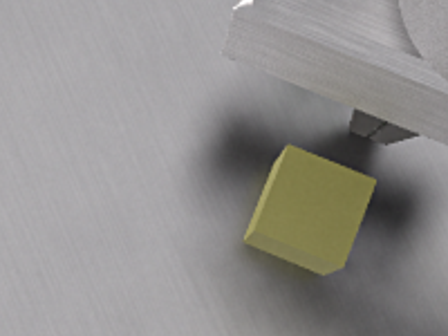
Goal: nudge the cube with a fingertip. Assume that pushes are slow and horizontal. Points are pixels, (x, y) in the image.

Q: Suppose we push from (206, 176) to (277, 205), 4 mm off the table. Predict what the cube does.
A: It slides along with almost no turn.
